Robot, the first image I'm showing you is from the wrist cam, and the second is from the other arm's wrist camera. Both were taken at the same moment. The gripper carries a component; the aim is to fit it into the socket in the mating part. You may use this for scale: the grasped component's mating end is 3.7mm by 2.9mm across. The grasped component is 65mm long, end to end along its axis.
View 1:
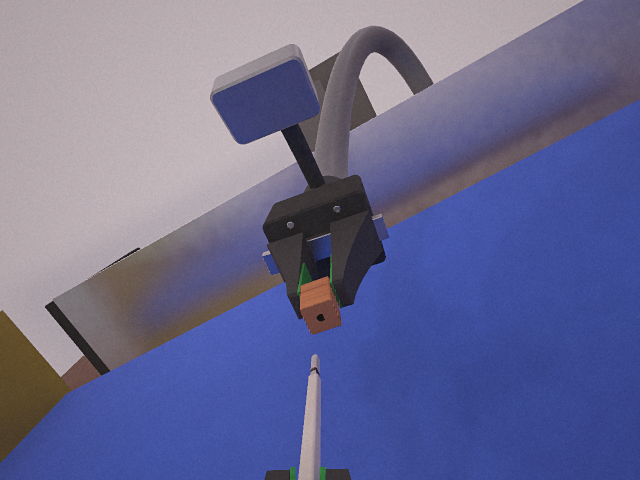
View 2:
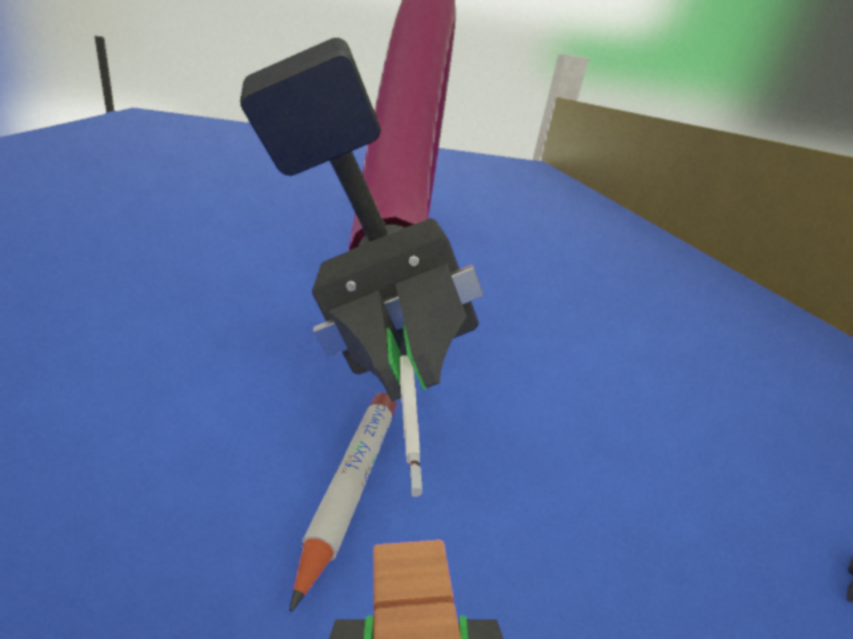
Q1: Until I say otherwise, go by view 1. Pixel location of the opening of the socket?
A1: [321, 317]
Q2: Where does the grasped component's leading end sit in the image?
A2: [316, 358]
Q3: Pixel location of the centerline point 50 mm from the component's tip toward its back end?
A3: [310, 467]
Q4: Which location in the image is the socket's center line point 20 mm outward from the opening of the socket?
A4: [323, 345]
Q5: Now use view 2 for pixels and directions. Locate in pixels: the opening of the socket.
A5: [408, 566]
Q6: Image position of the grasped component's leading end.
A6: [415, 492]
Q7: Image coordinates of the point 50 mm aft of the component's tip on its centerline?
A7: [407, 385]
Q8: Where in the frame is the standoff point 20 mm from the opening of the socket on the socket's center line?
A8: [403, 502]
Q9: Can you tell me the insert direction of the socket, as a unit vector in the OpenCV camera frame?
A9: [0.09, 0.38, -0.92]
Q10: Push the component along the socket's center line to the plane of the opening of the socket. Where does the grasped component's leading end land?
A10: [425, 569]
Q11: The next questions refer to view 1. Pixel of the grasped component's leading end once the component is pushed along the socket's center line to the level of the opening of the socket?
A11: [314, 322]
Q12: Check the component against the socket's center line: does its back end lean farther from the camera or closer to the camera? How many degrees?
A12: closer, 5°
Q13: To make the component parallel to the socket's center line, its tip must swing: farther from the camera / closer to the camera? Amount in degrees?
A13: closer, 5°
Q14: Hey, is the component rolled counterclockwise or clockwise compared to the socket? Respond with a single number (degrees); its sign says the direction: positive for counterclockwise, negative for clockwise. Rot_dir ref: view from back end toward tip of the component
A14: 3
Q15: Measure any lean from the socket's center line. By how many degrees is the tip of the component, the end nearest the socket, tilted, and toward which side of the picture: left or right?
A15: 3° to the right
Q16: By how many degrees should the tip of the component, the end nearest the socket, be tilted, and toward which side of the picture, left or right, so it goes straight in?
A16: 3° to the left
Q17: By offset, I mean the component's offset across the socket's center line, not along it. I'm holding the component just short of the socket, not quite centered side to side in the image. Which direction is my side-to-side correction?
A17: Rightward.
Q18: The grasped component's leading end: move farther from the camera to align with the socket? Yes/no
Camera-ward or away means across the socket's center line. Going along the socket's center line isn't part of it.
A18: no
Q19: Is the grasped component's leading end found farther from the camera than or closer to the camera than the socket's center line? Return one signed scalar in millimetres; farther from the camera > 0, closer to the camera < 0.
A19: 2
